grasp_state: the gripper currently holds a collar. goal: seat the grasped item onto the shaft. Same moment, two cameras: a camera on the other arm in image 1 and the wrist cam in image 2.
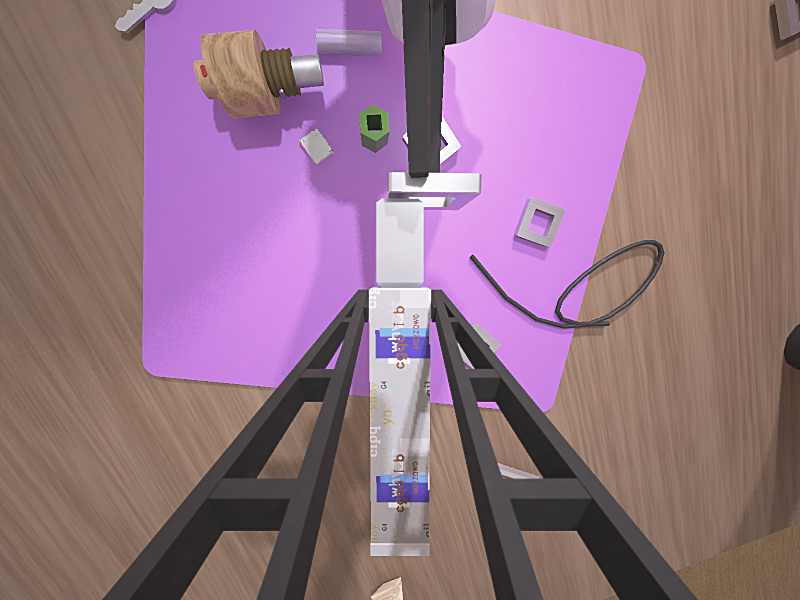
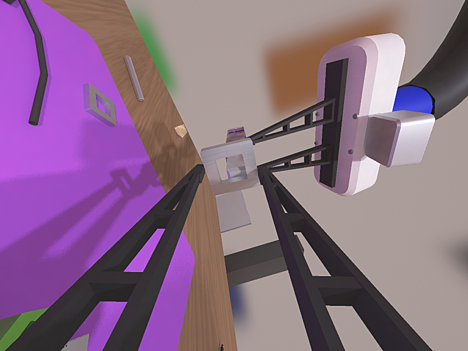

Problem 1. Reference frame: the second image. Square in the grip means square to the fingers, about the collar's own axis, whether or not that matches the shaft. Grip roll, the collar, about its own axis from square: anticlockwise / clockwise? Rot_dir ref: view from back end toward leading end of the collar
anticlockwise

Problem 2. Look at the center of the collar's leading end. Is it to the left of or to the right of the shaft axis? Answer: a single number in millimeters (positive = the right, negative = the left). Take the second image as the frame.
-6.0

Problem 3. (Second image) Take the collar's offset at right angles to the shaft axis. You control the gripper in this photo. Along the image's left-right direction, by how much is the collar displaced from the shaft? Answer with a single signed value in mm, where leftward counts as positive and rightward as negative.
+6.0 mm

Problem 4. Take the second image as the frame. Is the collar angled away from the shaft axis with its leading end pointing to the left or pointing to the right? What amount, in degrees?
left, 3°

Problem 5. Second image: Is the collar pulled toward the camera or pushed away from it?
pulled

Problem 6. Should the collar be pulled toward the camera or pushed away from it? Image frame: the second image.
pushed

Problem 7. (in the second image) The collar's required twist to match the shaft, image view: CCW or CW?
CW
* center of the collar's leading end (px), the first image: (428, 202)
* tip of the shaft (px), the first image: (400, 203)
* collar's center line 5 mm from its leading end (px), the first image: (428, 189)
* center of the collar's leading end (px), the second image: (231, 166)
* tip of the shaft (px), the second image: (239, 178)
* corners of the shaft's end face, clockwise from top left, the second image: (229, 172), (247, 169), (250, 185), (232, 187)
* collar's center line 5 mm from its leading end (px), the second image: (231, 168)
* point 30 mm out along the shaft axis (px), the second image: (241, 203)
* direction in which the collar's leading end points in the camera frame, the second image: [-0.05, -0.43, 0.90]
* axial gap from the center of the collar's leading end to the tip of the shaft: 1.3 mm
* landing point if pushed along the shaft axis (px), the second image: (231, 165)
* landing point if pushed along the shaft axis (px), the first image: (428, 205)
